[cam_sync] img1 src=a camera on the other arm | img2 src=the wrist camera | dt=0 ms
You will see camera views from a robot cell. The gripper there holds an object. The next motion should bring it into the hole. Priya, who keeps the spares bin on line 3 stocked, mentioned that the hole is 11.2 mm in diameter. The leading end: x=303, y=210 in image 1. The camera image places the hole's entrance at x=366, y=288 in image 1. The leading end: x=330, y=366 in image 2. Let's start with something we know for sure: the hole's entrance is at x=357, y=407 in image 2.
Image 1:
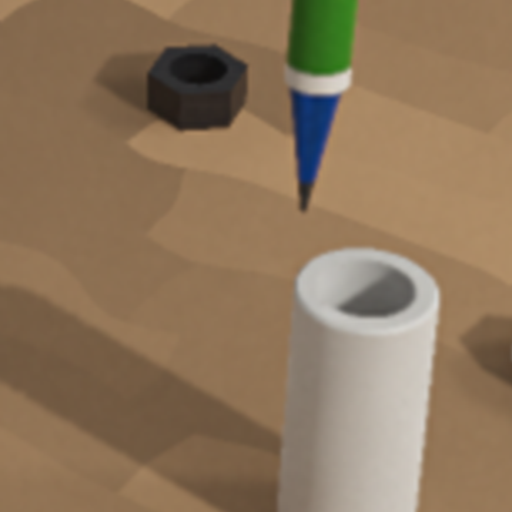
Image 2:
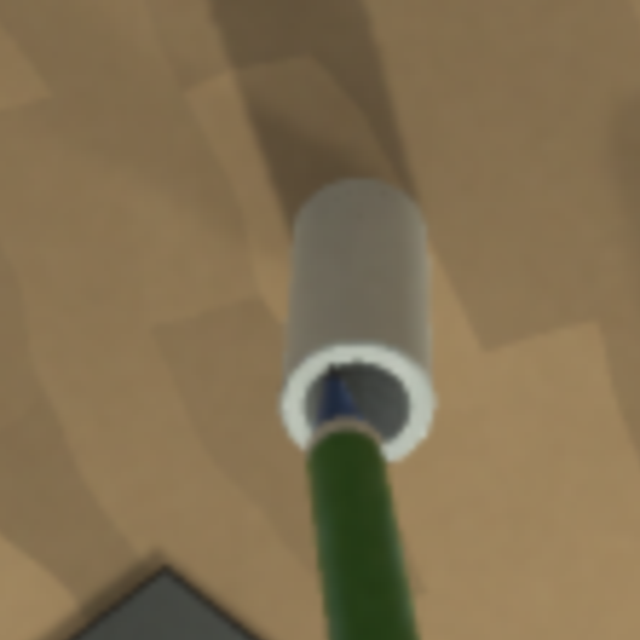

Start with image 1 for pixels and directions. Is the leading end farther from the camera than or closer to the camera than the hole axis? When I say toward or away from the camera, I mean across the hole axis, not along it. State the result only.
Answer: farther

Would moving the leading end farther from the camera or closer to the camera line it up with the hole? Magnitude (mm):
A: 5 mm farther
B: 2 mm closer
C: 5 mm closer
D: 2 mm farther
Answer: C

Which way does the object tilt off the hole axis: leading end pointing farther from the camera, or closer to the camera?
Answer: closer

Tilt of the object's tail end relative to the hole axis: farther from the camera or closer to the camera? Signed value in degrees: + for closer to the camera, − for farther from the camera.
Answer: -7
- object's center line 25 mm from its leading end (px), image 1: x=323, y=13
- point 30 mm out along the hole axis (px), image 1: x=386, y=67
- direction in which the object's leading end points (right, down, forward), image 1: [0.02, 0.89, 0.46]
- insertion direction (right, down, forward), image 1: [0.08, 0.83, 0.56]
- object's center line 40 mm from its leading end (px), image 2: x=367, y=599
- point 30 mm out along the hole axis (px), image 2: x=353, y=591
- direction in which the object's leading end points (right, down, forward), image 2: [-0.10, -0.47, 0.88]
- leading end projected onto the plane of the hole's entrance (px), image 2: x=331, y=332
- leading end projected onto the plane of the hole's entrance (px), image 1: x=299, y=254
